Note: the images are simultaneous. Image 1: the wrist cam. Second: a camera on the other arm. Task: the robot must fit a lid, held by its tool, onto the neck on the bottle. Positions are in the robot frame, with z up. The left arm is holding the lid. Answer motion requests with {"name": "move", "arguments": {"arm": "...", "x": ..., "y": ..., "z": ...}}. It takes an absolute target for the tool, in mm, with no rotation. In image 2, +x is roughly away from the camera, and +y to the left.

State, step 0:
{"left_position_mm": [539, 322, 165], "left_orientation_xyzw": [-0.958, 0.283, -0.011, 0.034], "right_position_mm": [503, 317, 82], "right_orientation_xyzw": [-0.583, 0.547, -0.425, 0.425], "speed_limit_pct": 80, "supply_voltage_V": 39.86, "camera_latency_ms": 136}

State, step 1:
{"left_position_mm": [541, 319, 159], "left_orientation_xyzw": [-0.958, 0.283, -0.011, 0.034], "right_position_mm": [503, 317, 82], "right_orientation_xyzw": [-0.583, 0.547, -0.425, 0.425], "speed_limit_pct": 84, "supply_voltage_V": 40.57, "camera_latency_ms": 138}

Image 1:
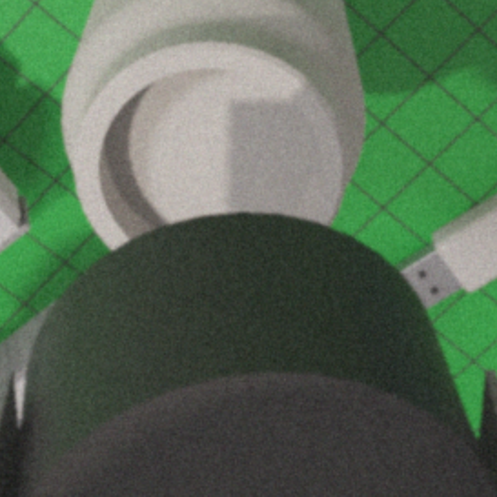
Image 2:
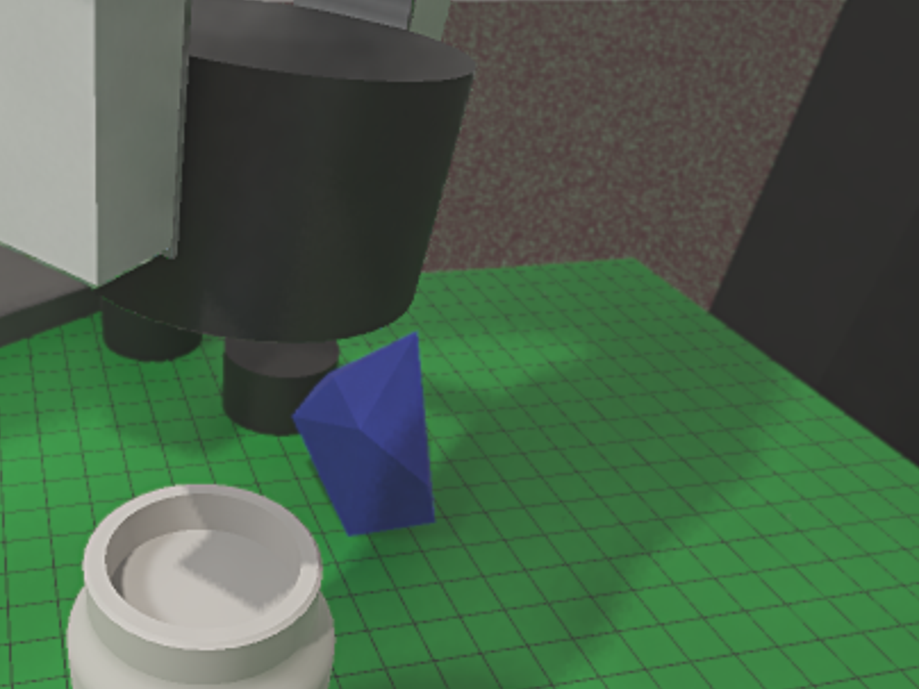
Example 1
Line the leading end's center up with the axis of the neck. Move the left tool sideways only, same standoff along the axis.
{"name": "move", "arguments": {"arm": "left", "x": 539, "y": 323, "z": 159}}
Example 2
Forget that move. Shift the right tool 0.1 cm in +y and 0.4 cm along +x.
{"name": "move", "arguments": {"arm": "right", "x": 507, "y": 318, "z": 82}}
